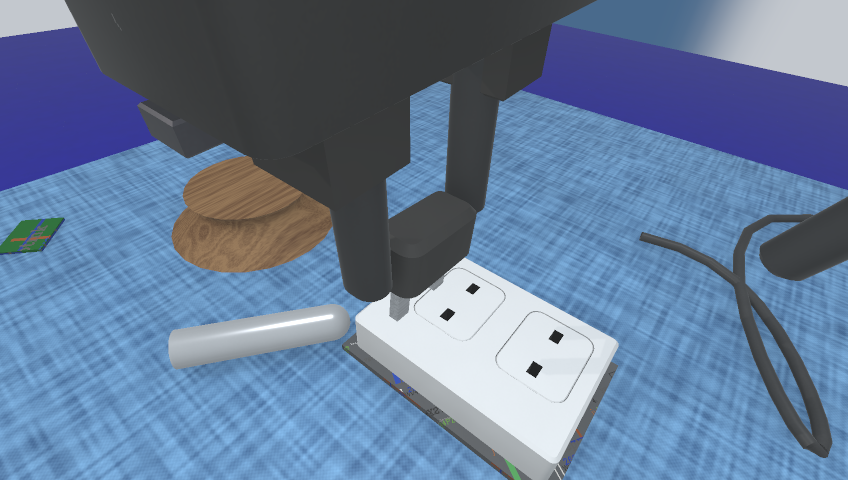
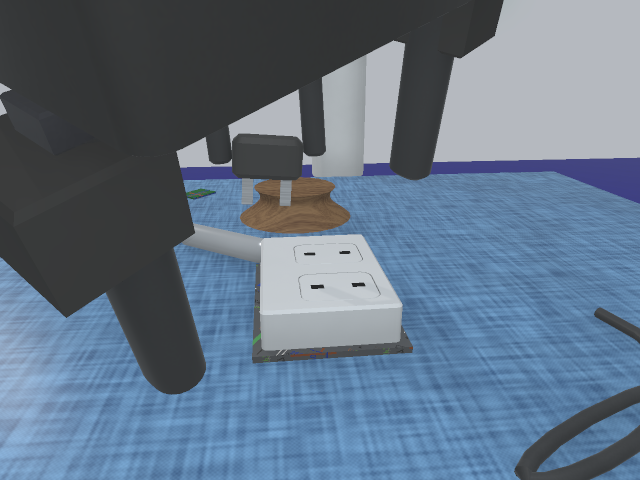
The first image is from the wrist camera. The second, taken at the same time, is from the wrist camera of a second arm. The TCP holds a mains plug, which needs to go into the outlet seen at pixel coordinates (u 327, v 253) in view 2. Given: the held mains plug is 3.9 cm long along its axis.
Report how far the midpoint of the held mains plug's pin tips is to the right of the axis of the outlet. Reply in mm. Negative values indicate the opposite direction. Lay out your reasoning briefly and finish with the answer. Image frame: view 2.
Leading end at (266, 204), outlet at (327, 253)
Gap along the axis ≈ 32.7 mm
Pushed straight in, it lands at (268, 256)
Its miss has a component of 58.8 px to the left
Scale that way ≈ 1.62 px/mm
Offset = 58.8 / 1.62 = 36.3 mm
Answer: -36.3

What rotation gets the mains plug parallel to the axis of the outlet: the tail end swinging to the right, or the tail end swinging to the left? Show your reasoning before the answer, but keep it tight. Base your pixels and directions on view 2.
Leading end at (266, 204)
30 mm back along its center line: (267, 153)
If it were straight, that would be at (263, 153)
The difference has a component of 3.9 px to the right
At about 1.78 px/mm, that's 3.9 / 1.78 = 2.2 mm
Its tail end leans asin(2.2 / 30) = 4° that way, so its leading end points to the left
Answer: left

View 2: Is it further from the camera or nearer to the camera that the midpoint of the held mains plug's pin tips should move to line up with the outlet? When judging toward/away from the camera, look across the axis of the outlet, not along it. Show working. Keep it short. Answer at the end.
View 2: leading end at (266, 204), outlet at (327, 253)
View 1: leading end at (417, 299), outlet at (460, 301)
Let g be the gap along the axis, d the offset away from view 2's camera, and s the offset to the right in view 2
s ≈ -36.3 mm
In view 2 it looks 28.4 mm out along the axis: 0.93 g + 0.38 d + 0.03 s = 28.4
In view 1 it looks -16.5 mm across the axis (right is positive): -0.86 d + 0.52 s = -16.5
Solving: g = 32.8 mm, d = -2.8 mm
Answer: further
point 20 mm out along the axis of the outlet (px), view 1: (465, 272)
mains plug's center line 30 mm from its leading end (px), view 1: (424, 237)
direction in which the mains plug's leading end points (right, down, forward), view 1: [-0.09, 0.80, 0.60]
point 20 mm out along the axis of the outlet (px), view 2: (327, 222)
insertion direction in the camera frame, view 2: [0.00, 0.93, 0.37]
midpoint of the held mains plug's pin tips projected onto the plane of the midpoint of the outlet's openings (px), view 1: (414, 349)

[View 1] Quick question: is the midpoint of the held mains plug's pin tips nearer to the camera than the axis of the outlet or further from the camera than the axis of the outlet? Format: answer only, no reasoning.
nearer

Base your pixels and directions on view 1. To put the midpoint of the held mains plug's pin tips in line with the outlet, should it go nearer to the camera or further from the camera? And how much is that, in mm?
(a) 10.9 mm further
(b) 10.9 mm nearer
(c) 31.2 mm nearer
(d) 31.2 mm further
d
